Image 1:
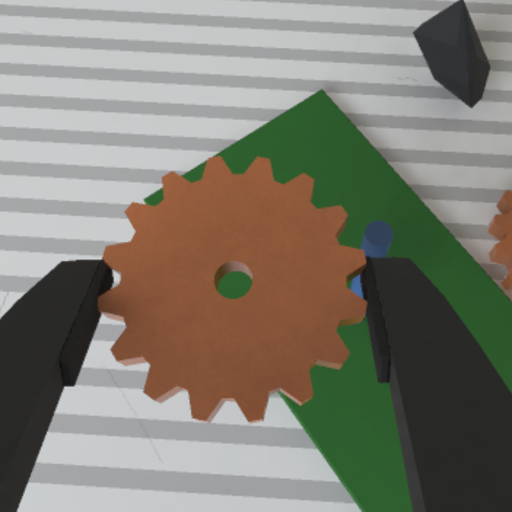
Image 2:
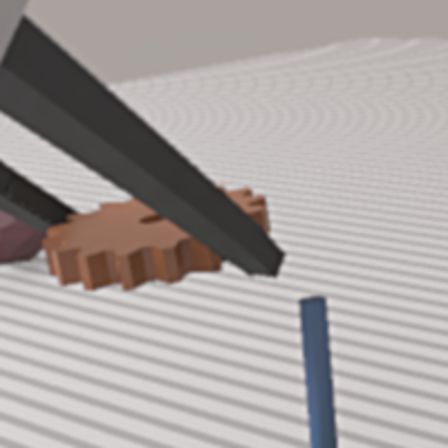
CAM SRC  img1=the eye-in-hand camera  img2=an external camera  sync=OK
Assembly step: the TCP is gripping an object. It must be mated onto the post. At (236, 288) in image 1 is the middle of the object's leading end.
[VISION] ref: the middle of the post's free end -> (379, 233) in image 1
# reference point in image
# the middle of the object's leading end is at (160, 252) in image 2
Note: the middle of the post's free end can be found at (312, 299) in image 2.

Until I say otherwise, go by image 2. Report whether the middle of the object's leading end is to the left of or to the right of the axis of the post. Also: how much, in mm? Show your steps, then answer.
Lower end at (160, 252), post at (312, 299)
Gap along the axis ≈ 10.0 mm
Pushed straight on, it lands at (165, 299)
Its miss has a component of 146.5 px to the left
Scale that way ≈ 4.9 px/mm
Offset = 146.5 / 4.9 = 29.9 mm
So: 29.9 mm left
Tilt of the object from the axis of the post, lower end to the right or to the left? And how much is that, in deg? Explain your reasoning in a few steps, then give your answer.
Lower end at (160, 252)
10 mm back along its center line: (152, 206)
If it were straight, that would be at (156, 205)
The difference has a component of 4.0 px to the left
At about 4.89 px/mm, that's 4.0 / 4.89 = 0.8 mm
Its upper end leans asin(0.8 / 10) = 5° that way, so its lower end points to the right
So: 5 degrees right
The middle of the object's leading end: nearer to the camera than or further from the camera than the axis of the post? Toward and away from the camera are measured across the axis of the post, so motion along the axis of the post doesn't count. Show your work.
Image 2: lower end at (160, 252), post at (312, 299)
Image 1: lower end at (236, 288), post at (379, 233)
Let g be the gap along the axis, d the offset away from image 2's camera, and s the offset to the right in image 2
s ≈ -29.9 mm
In image 2 it looks 12.1 mm out along the axis: 0.97 g + 0.25 d + 0.01 s = 12.1
In image 1 it looks -21.7 mm across the axis (right is positive): -0.92 d + 0.4 s = -21.7
Solving: g = 10.1 mm, d = 10.6 mm
So: Further
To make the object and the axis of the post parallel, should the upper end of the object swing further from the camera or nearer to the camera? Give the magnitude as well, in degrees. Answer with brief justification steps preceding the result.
If it were straight, the object would be seen about 77° from end-on
It's seen about 74° from end-on
Its upper end leans 77 - 74 = 3° nearer to the camera, so its lower end points further from the camera
So: 3 degrees further
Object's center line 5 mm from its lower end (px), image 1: (234, 282)
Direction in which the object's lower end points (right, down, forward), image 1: [-0.01, 0.37, 0.93]
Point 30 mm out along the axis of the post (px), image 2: (301, 152)
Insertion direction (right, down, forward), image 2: [0.09, 0.97, 0.22]
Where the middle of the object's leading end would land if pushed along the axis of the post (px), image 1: (239, 305)
